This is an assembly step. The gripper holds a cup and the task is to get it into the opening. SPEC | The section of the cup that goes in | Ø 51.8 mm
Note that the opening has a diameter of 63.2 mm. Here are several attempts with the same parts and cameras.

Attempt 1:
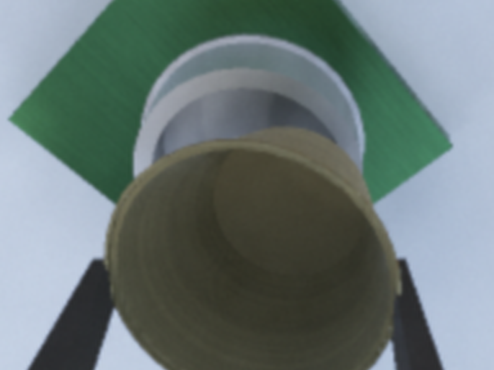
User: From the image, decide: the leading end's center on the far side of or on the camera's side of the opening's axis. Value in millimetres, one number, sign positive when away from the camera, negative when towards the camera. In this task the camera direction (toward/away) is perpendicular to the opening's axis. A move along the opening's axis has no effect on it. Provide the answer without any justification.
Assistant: 3
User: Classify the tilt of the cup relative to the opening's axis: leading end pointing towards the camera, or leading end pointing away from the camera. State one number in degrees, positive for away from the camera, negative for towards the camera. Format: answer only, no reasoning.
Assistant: 8
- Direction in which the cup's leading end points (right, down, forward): [0.17, -0.49, 0.85]

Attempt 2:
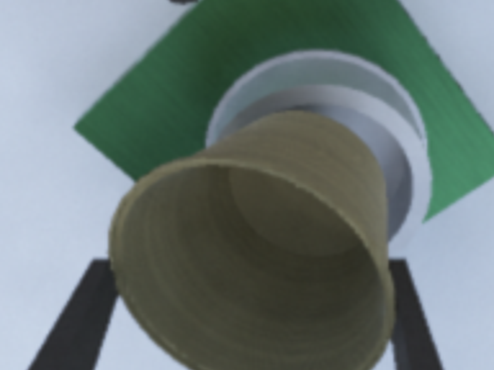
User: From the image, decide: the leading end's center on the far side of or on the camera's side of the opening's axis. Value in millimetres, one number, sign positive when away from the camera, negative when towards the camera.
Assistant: -7
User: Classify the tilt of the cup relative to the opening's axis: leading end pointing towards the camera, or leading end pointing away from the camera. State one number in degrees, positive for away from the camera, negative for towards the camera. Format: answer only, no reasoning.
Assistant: 0
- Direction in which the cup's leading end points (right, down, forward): [0.28, -0.61, 0.74]

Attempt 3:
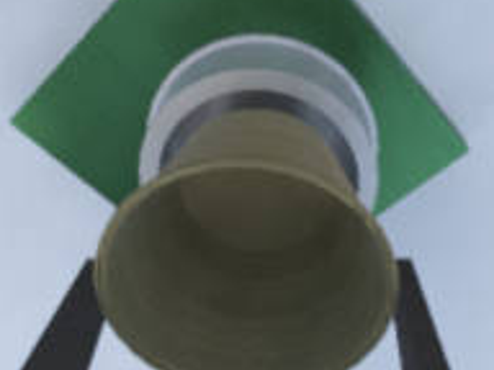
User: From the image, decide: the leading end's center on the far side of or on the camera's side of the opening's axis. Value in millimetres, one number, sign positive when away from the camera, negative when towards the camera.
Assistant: 0
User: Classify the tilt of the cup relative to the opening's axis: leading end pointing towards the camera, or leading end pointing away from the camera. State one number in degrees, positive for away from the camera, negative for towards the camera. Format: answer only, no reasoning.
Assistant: 0
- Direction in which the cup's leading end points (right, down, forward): [0.00, -0.63, 0.77]
